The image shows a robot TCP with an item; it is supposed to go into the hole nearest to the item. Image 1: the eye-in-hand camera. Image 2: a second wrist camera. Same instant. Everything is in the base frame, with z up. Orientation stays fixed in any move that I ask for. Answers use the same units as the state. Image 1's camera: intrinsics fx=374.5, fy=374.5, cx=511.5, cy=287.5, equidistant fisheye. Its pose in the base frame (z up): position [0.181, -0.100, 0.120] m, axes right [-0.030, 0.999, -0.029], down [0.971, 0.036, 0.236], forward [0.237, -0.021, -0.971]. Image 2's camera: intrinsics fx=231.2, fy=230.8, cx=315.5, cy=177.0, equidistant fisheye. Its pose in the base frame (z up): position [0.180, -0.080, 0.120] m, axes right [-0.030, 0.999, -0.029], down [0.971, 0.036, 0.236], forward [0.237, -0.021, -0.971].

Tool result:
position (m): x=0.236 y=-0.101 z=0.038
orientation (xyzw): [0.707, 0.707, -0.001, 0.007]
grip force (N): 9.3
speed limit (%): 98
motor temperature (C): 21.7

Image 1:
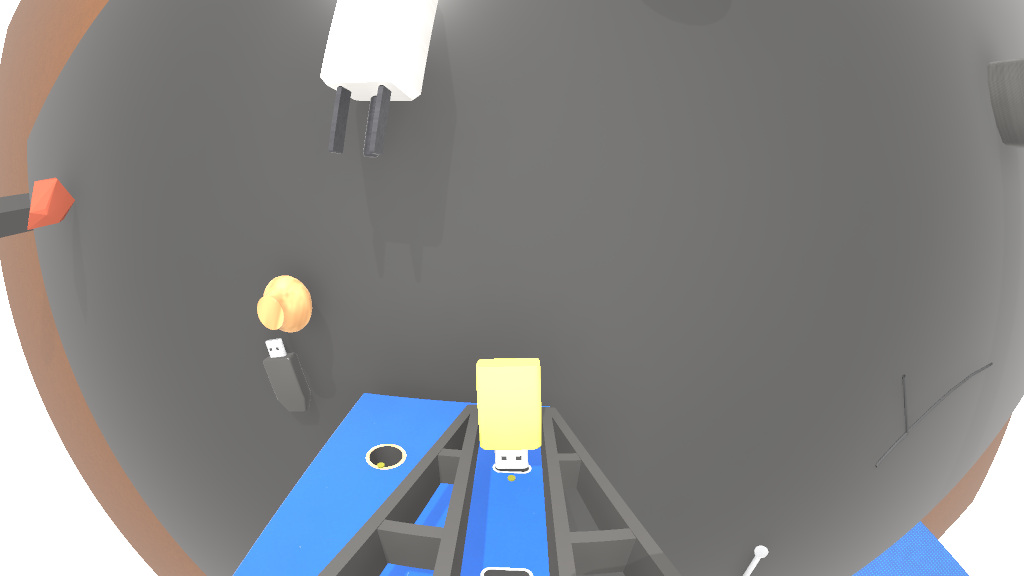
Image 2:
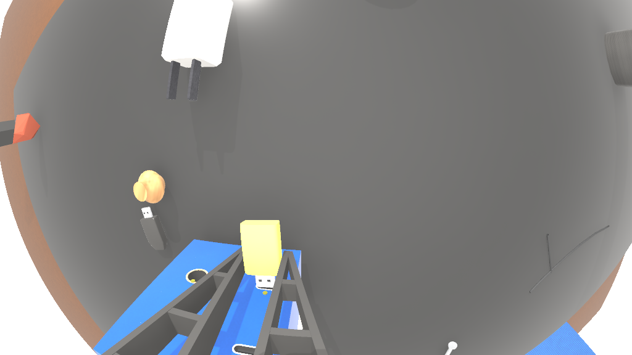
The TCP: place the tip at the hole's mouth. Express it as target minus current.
x=0.002 y=0.000 z=-0.002
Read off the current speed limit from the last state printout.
98%
